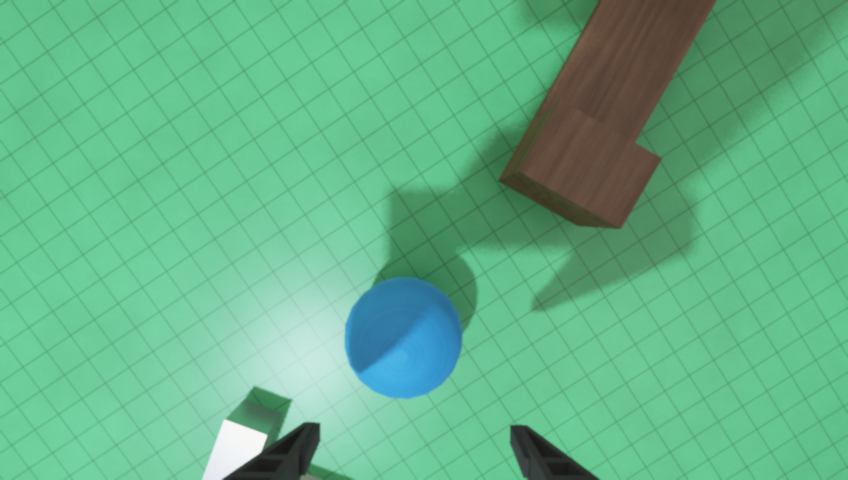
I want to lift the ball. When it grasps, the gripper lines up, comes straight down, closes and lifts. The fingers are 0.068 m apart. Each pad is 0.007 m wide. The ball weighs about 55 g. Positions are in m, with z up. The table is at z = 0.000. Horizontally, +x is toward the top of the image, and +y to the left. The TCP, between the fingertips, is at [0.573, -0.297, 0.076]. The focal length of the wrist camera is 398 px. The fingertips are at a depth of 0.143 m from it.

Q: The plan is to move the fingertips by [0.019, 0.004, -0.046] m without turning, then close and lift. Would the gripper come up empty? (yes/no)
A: no

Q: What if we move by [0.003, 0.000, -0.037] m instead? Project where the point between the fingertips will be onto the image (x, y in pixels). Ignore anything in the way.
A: [416, 382]

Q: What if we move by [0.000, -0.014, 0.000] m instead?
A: [454, 432]

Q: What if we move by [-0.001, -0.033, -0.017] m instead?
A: [498, 411]

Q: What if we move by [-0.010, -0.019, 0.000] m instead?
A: [468, 459]

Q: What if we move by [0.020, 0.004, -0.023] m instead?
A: [407, 355]

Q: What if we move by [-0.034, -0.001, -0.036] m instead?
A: [419, 463]
